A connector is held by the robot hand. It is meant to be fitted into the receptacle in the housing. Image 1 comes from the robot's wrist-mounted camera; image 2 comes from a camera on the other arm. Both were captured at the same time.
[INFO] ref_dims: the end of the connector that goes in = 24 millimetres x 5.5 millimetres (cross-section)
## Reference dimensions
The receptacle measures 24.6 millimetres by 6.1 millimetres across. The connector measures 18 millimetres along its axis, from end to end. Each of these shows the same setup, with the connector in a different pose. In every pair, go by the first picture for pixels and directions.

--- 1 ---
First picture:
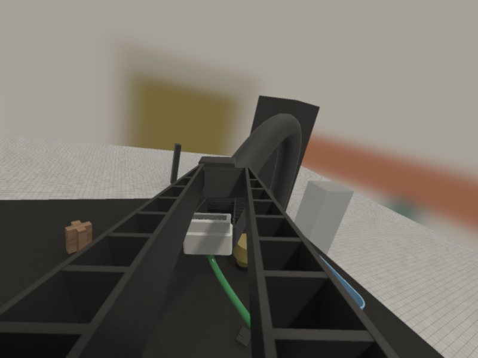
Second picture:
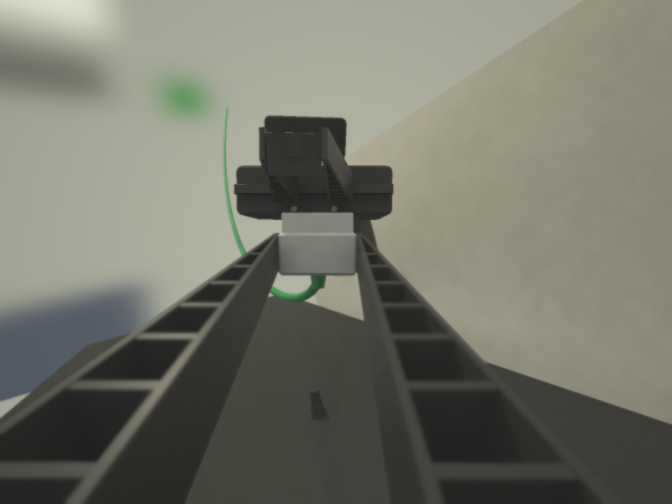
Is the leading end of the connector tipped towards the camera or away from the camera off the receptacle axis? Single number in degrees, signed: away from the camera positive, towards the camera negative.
-21
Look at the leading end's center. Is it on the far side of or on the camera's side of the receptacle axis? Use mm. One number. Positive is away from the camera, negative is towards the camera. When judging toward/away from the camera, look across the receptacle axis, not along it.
-8.0
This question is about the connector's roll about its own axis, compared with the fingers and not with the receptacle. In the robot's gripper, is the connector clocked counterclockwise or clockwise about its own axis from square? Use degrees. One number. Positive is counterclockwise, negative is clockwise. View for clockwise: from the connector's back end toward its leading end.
+9
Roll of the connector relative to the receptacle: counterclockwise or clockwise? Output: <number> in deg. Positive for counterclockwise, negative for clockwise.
+9
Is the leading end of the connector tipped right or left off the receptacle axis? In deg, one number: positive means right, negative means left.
-1
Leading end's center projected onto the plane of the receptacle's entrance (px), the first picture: [223, 223]

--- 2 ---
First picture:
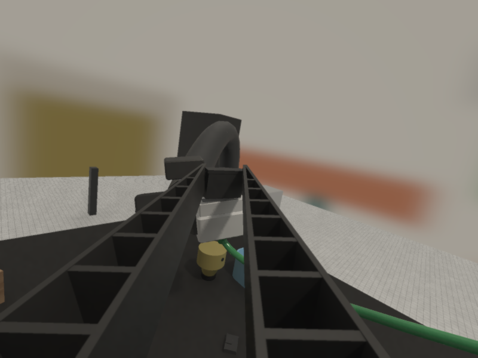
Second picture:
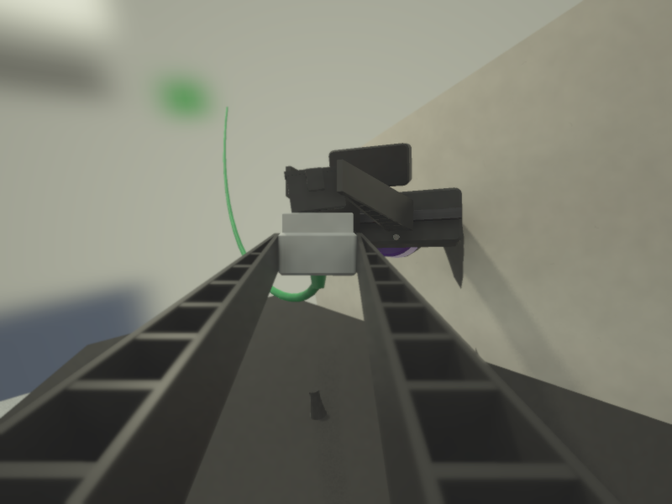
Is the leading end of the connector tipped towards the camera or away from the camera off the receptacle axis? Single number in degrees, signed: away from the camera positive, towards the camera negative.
0
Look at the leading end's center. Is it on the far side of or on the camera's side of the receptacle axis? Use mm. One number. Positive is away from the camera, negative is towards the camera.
-2.7
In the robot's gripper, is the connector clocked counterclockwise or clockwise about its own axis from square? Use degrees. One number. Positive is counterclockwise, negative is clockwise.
+29
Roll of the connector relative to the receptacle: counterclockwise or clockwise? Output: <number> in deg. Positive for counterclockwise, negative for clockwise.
+8
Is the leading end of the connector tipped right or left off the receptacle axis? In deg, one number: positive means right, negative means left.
-9
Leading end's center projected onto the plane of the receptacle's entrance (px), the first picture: [222, 199]

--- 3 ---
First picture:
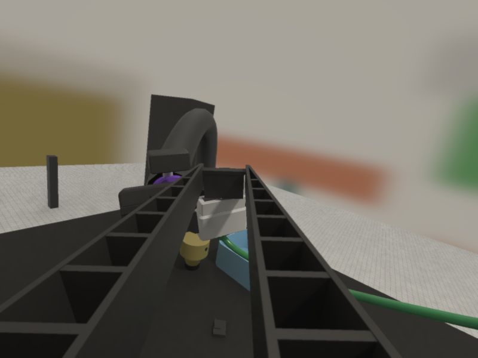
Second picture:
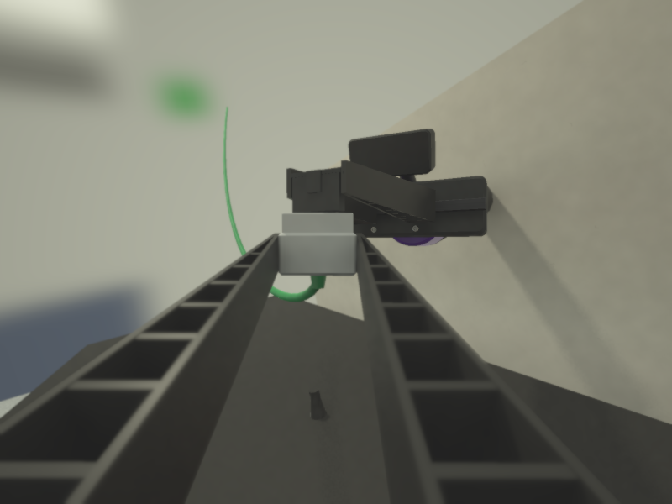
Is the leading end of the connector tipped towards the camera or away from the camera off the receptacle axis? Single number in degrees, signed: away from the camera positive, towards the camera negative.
0
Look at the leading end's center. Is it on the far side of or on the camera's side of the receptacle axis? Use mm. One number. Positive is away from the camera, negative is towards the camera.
-3.3
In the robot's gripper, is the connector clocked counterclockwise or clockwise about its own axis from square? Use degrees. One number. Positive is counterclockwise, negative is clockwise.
0
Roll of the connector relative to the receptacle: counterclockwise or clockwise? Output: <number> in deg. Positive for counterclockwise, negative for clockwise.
-27
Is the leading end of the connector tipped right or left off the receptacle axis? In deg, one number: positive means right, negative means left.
0
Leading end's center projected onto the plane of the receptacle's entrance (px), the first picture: [224, 198]

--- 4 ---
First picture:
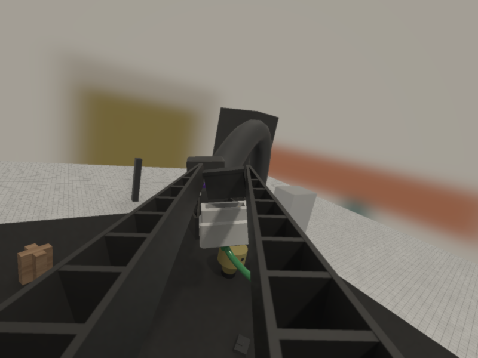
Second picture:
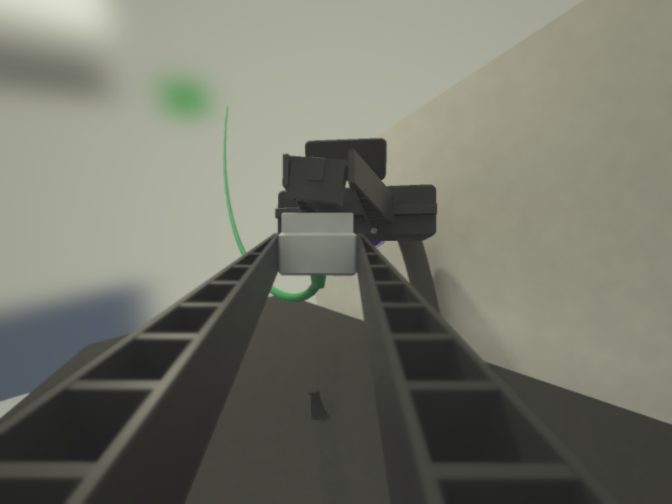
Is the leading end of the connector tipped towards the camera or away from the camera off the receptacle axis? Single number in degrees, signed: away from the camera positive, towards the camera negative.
+2
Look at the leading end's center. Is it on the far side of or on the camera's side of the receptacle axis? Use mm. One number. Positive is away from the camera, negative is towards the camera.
+1.7
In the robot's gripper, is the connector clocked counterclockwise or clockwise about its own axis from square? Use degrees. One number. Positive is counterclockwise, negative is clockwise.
-6
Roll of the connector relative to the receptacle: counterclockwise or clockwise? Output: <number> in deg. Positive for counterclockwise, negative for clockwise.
-16
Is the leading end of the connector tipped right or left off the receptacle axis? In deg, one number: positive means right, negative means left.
+9
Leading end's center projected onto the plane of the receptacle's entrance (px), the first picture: [227, 204]

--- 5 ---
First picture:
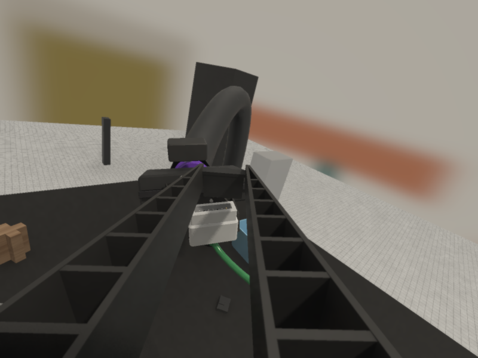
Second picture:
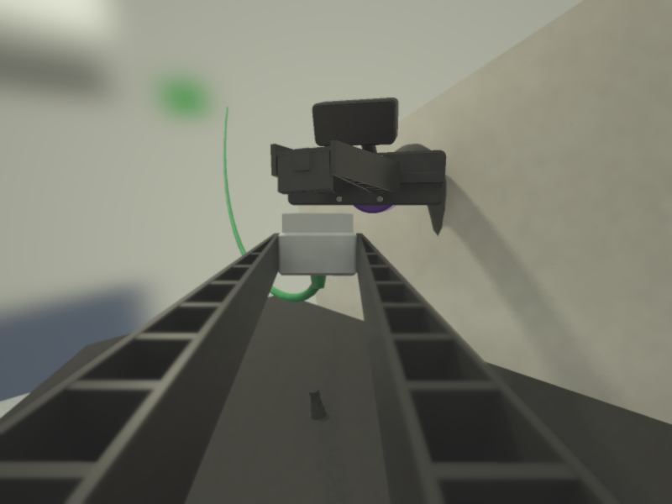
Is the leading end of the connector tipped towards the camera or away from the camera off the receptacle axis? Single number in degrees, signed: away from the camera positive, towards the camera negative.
+2
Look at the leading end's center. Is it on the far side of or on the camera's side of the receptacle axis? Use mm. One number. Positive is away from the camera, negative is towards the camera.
-0.7
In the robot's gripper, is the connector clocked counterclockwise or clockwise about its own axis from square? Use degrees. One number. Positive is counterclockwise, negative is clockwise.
0
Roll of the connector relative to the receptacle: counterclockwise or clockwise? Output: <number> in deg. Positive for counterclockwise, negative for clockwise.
-16
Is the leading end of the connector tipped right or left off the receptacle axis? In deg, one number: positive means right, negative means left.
-1
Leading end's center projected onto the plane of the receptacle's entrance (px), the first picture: [222, 208]
